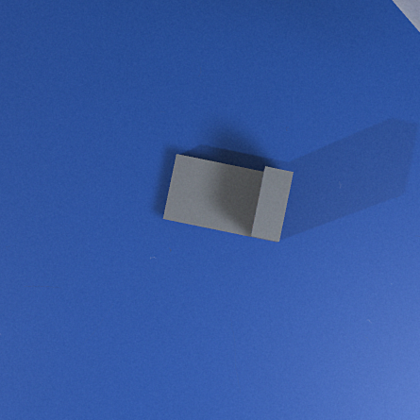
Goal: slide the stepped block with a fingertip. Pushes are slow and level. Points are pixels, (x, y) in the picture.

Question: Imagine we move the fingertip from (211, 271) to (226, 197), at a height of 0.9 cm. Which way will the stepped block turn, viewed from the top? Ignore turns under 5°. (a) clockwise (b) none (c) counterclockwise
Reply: a
